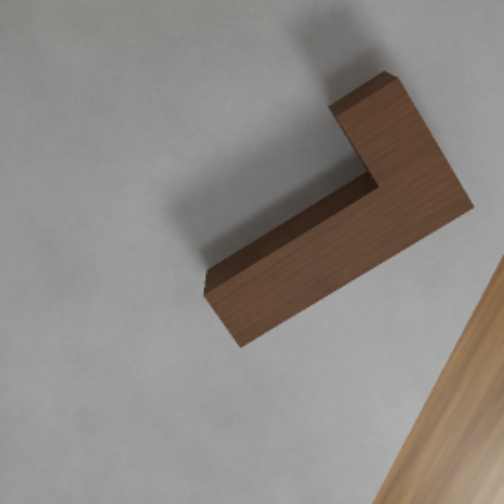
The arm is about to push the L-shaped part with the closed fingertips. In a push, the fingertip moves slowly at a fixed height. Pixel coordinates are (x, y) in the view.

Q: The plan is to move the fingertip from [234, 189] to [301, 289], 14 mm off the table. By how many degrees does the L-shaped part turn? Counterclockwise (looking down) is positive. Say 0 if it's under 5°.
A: 33
